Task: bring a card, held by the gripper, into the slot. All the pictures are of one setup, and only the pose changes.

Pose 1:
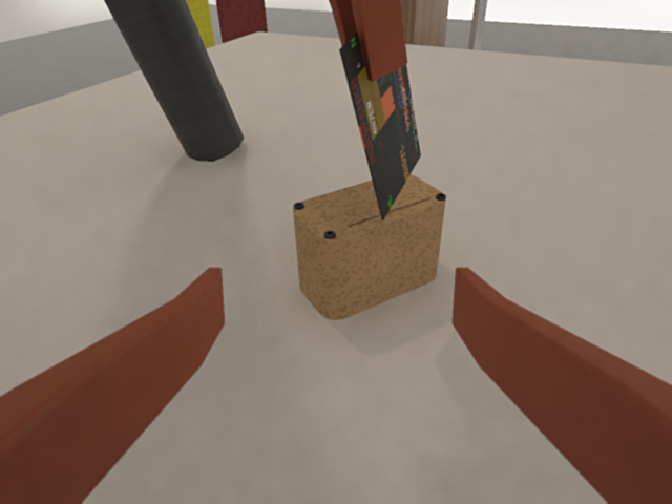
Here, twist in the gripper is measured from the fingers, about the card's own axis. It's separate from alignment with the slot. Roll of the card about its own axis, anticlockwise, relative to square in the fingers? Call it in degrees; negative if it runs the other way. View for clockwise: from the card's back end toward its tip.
31
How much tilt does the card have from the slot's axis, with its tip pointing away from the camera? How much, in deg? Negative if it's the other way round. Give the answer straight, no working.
10
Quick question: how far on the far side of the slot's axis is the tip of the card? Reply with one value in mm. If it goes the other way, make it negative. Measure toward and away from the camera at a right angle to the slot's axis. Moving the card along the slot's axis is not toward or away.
-1.9

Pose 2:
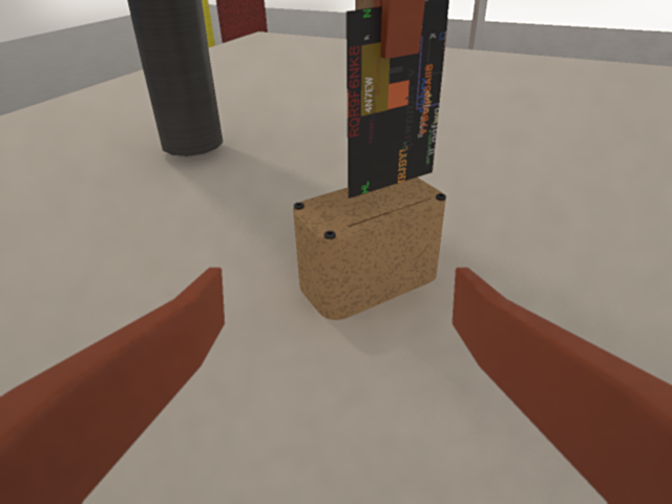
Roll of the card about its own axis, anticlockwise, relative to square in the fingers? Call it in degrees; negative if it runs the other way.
0
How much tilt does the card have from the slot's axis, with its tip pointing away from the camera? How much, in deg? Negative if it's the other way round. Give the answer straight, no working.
0
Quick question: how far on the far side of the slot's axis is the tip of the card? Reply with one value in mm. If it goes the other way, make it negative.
0.0

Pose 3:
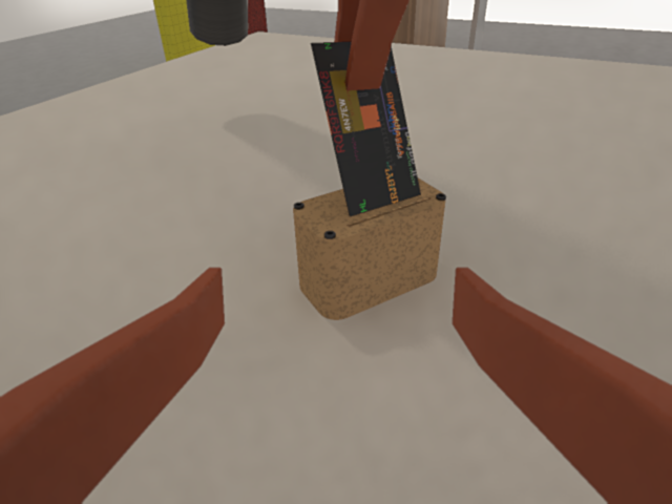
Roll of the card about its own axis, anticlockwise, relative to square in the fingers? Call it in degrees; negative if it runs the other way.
27
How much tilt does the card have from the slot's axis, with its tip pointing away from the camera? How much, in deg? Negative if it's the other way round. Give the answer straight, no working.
-24
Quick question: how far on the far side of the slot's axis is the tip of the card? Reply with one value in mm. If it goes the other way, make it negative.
-1.5
